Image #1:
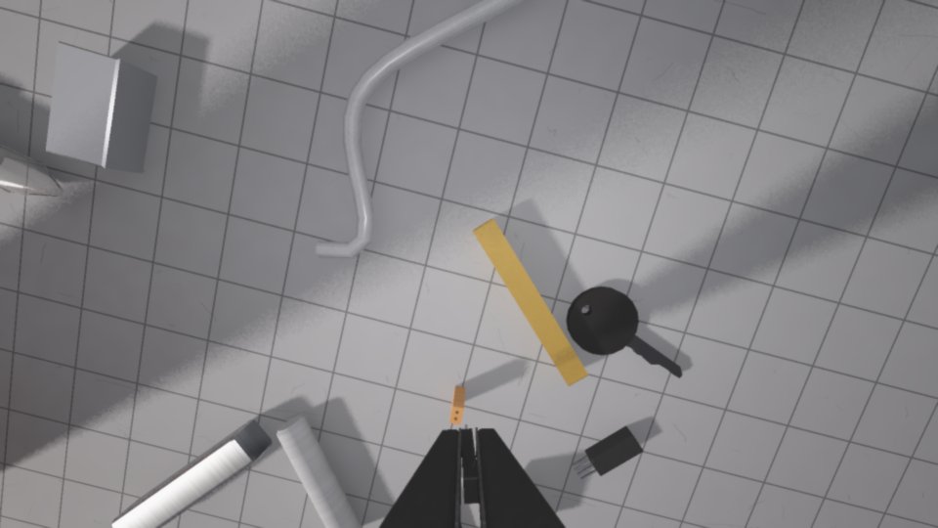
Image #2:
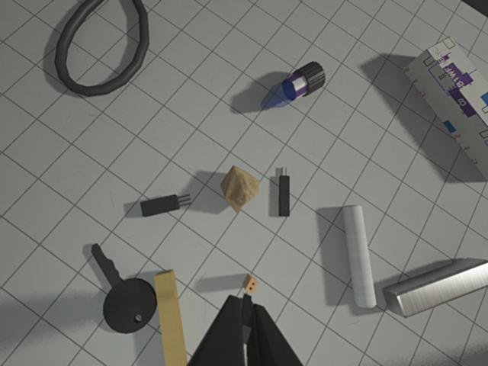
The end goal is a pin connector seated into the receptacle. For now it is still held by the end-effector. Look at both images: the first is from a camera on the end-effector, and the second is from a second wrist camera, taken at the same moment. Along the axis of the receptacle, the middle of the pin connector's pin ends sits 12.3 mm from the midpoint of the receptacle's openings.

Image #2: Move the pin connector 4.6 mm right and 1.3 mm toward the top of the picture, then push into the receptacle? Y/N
No. Swing the pin connector's rear end 7 degrees right and 8 degrees toward the top of the picture, pivoting on its tip. Twist it 12 degrees clockwise, as seen from its rear end. Then make that move, and push it straight in.
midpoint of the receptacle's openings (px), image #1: (456, 415)
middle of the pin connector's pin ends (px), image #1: (466, 429)
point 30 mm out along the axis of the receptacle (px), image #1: (450, 478)
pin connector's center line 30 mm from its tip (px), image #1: (470, 486)
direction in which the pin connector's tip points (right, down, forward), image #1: [-0.05, 0.04, 1.00]
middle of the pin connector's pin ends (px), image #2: (245, 295)
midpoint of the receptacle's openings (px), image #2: (251, 286)
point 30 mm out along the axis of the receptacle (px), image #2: (262, 303)
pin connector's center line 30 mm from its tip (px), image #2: (244, 331)
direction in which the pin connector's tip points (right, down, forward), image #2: [0.02, 0.07, 1.00]
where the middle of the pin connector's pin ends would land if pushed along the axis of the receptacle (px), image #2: (243, 289)
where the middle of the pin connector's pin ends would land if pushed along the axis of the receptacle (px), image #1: (467, 408)
